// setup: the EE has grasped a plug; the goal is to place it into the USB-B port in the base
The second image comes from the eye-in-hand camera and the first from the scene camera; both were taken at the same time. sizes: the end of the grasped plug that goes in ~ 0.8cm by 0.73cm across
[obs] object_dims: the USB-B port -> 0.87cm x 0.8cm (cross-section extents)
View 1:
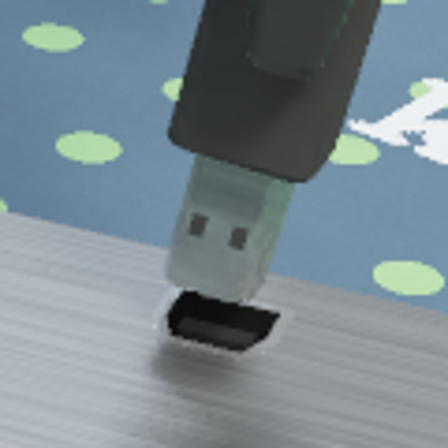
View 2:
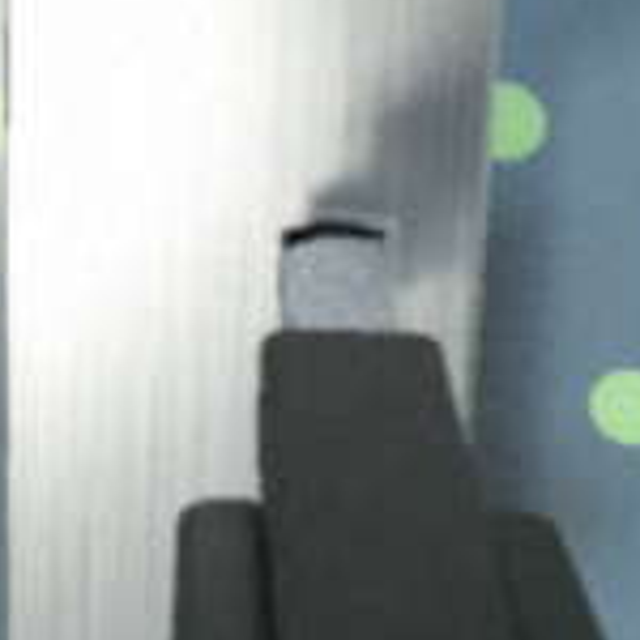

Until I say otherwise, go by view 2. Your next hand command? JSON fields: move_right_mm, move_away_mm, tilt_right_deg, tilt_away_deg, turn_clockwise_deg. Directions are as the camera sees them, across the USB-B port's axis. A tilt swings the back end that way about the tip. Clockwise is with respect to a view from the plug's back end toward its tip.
{"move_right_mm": 0.0, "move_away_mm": 1.3, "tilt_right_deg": -11, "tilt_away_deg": -5, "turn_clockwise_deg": 1}
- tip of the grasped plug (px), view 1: (209, 283)
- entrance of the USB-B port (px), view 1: (218, 323)
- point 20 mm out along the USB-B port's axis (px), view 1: (253, 106)
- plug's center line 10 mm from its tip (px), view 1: (242, 171)
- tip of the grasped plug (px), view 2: (328, 282)
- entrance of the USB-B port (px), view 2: (330, 272)
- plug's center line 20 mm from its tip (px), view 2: (362, 492)
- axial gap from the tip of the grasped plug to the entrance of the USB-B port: 0.0035 m
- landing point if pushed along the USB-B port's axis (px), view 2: (331, 256)
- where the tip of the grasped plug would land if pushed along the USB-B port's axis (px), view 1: (203, 319)

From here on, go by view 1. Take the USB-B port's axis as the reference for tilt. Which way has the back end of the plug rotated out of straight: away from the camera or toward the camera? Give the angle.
Away from the camera, 9°

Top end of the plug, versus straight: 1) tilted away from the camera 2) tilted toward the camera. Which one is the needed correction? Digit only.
2
